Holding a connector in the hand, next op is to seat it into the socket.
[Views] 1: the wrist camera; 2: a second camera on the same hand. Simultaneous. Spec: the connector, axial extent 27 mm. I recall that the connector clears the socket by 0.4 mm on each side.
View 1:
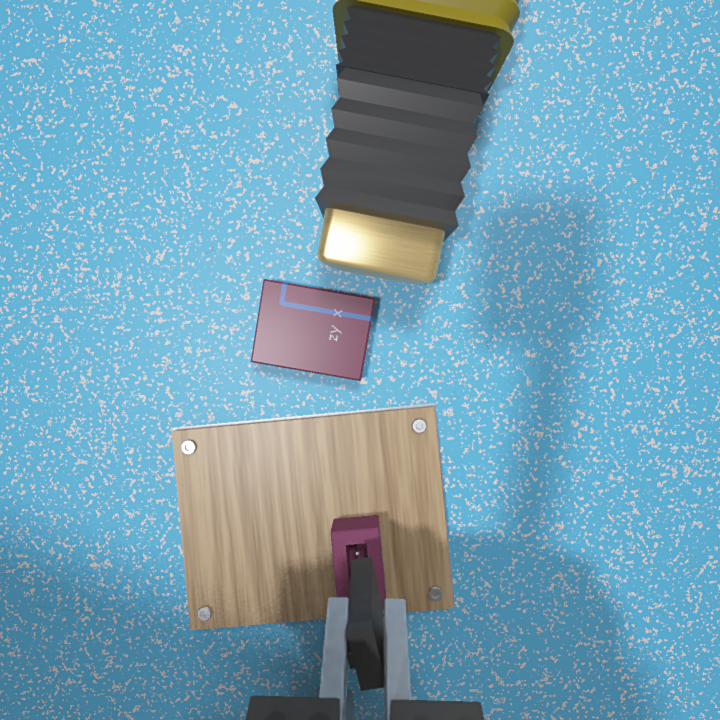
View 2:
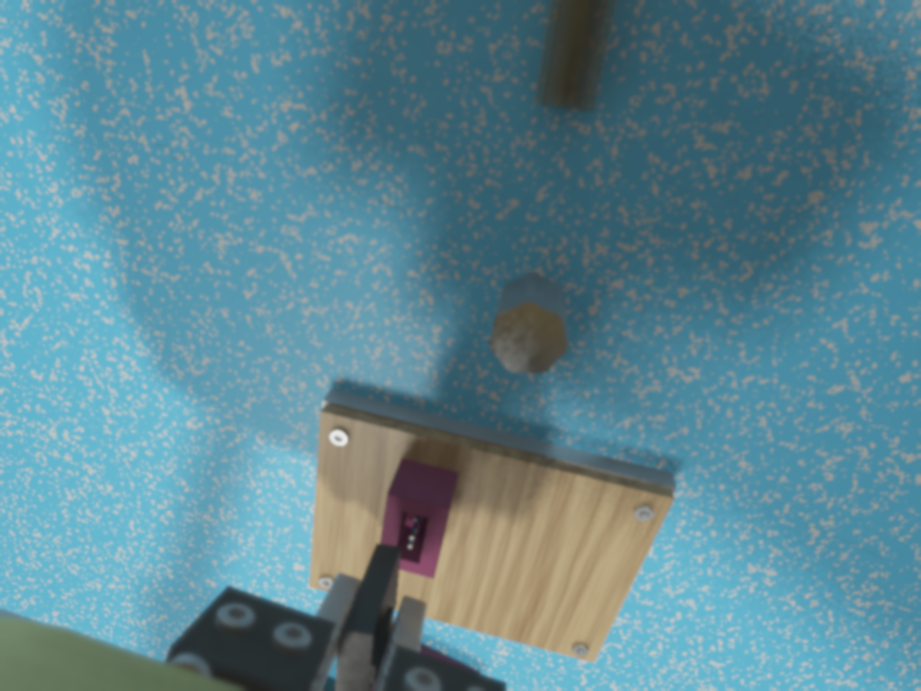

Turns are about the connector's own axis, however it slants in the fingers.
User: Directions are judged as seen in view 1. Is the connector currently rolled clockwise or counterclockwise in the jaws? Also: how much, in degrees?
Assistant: counterclockwise, 12 deg

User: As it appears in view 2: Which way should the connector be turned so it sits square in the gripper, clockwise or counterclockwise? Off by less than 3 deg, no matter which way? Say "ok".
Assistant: clockwise

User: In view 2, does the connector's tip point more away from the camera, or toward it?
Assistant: away
